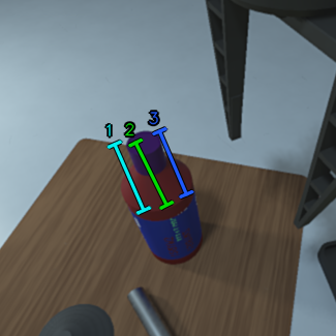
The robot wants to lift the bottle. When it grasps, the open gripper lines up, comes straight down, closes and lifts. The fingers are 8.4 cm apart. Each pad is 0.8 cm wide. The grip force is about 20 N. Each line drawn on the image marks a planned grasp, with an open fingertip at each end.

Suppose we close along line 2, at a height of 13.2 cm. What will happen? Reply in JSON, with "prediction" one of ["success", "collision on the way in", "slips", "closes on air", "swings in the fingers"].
{"prediction": "success"}
